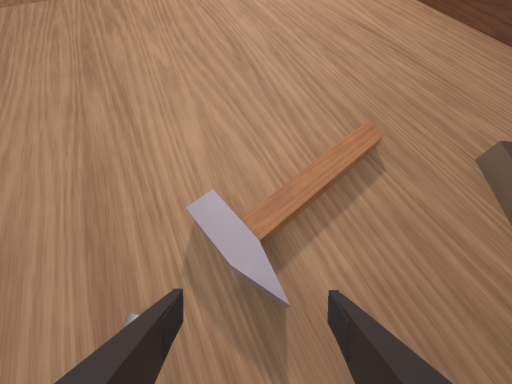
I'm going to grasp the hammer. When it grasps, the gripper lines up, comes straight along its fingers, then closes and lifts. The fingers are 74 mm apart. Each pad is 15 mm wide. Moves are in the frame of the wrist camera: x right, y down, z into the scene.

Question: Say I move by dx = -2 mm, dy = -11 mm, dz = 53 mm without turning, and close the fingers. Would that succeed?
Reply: Yes

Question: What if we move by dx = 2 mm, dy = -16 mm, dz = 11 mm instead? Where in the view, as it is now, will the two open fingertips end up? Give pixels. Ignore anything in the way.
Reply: (193, 267) and (325, 268)

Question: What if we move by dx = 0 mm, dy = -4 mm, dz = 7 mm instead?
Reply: (187, 290) and (323, 291)

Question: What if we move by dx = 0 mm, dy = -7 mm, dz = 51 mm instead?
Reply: (206, 260) and (305, 261)

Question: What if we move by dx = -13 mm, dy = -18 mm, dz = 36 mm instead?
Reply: (182, 251) and (291, 252)
